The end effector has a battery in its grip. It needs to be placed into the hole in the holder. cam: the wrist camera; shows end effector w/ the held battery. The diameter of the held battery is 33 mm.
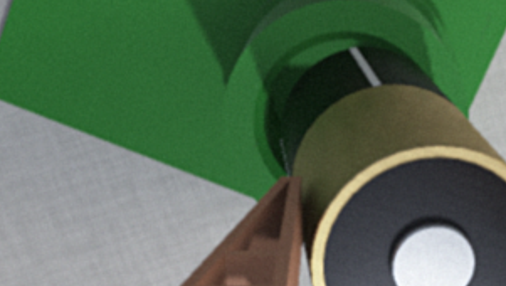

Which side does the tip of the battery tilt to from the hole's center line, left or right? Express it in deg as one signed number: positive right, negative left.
-7
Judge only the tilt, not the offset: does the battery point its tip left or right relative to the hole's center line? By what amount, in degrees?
left, 7°
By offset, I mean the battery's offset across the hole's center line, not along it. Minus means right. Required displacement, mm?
3.4 mm
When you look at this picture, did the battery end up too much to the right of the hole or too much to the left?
right
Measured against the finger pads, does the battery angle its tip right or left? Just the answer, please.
left
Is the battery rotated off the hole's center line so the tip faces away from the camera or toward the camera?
toward
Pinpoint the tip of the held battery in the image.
(363, 127)
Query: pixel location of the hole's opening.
(345, 122)
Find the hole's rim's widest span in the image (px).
165 px
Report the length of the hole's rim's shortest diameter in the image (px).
158 px
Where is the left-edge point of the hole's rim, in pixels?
(263, 128)
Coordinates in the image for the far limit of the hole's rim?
(351, 200)
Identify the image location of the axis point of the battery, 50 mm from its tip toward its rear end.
(415, 228)
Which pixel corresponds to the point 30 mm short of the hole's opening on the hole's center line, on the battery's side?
(347, 169)
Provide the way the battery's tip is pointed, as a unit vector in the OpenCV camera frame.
[-0.13, -0.26, 0.96]
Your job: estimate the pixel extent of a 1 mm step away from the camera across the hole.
4.7
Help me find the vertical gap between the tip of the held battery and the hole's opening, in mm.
4.2 mm
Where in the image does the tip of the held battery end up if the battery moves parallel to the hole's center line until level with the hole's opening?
(362, 121)
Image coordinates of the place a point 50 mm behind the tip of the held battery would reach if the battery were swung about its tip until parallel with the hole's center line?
(372, 220)
